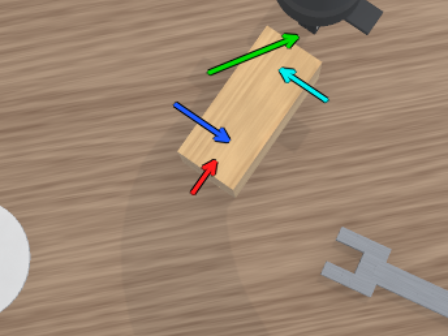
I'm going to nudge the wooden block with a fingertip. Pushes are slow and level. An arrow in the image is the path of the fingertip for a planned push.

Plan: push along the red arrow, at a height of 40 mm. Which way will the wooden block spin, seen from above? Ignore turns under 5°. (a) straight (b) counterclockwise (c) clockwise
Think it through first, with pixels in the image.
The push goes from (193, 192) to (214, 162).
In the image, it goes mostly up.
The center of mass is at (250, 113).
The push's line passes through the center of mass.
Pushing up, through the center of mass, slides it with almost no turn.
Answer: a
